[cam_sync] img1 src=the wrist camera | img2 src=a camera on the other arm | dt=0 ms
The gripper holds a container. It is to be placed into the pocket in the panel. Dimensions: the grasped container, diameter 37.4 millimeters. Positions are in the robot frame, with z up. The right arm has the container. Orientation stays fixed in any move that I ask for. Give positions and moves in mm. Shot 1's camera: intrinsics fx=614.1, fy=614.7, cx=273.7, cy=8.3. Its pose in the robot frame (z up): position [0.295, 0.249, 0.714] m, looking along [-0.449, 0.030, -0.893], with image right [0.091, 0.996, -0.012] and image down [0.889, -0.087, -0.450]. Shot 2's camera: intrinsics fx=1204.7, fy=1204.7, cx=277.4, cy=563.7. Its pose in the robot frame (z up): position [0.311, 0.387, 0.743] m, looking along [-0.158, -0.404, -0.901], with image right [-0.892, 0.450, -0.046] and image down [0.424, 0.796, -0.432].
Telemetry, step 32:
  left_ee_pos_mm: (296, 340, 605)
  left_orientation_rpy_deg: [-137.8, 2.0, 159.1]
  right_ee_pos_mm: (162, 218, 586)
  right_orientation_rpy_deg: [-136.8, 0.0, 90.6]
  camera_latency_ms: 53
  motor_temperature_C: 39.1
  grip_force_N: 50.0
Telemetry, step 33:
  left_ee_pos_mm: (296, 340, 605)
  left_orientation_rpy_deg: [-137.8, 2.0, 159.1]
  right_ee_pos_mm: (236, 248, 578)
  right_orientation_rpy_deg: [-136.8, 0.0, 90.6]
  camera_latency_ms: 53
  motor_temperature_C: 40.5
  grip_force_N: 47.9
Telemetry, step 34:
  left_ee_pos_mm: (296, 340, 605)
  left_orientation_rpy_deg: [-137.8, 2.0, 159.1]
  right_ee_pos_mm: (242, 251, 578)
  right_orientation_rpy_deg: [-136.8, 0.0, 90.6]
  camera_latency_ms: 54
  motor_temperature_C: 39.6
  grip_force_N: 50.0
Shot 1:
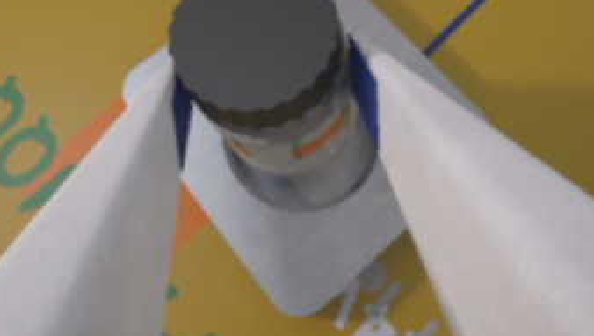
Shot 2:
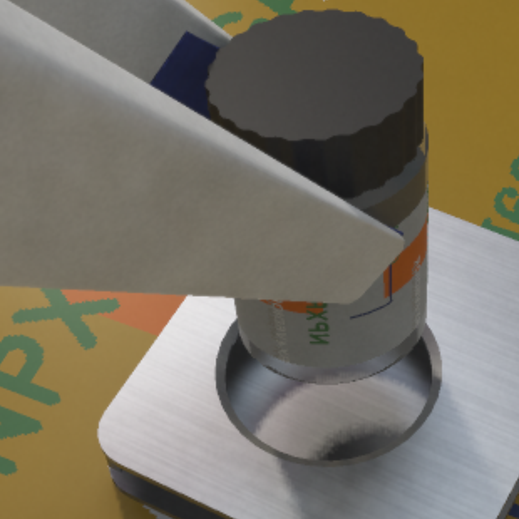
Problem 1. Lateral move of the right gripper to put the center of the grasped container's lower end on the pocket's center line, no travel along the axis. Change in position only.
(3, 3, 0)
